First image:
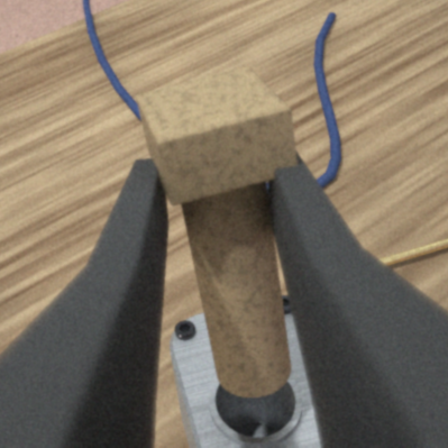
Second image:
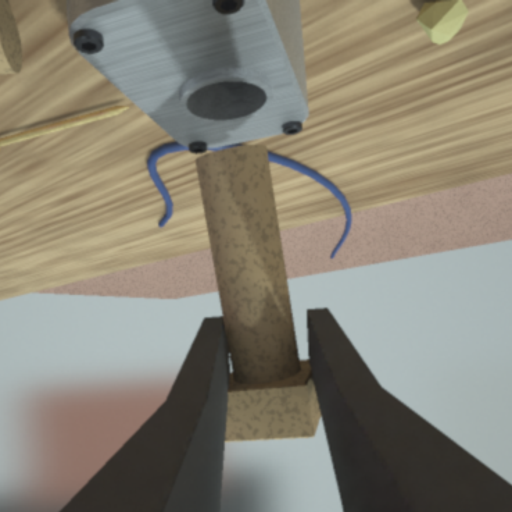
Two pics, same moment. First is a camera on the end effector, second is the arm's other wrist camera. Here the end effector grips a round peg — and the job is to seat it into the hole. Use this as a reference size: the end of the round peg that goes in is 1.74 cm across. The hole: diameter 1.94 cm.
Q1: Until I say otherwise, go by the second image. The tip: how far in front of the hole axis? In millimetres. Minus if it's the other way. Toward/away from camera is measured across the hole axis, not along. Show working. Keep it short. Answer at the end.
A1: The second image: tip at (230, 153), hole at (226, 102)
The first image: tip at (253, 368), hole at (255, 399)
Let g be the gap along the axis, d the offset away from the second image's camera, and s the offset to the right in the second image
s ≈ 0.1 mm
In the second image it looks 11.4 mm out along the axis: 0.9 g + 0.43 d = 11.4
In the first image it looks 6.8 mm out along the axis: 0.5 g + 0.86 d - 0.02 s = 6.8
Solving: g = 12.3 mm, d = 0.8 mm
Answer: -0.8
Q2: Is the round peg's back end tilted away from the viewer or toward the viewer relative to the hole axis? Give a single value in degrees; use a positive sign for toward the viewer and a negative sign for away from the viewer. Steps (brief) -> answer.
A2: If it were straight, the round peg would be seen about 69° from end-on
It's seen about 81° from end-on
Its back end leans 81 - 69 = 12° away from the viewer, so its tip points toward the viewer
Answer: -12
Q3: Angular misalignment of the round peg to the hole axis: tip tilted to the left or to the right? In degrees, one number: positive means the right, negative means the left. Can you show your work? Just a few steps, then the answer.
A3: Tip at (230, 153)
50 mm back along its center line: (264, 355)
If it were straight, that would be at (246, 362)
The difference has a component of 19.0 px to the right
At about 4.08 px/mm, that's 19.0 / 4.08 = 4.7 mm
Its back end leans asin(4.7 / 50) = 5° that way, so its tip points to the left
Answer: -5
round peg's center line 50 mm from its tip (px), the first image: (221, 184)
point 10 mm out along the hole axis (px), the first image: (254, 376)
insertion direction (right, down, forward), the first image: [0.12, 0.74, 0.66]
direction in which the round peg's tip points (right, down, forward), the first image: [0.19, 0.86, 0.48]
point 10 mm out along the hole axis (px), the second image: (229, 143)
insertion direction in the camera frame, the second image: [-0.07, -1.00, 0.04]
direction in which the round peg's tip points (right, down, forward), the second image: [-0.17, -0.97, -0.16]
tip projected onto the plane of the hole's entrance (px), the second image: (226, 103)
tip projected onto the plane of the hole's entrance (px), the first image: (254, 396)
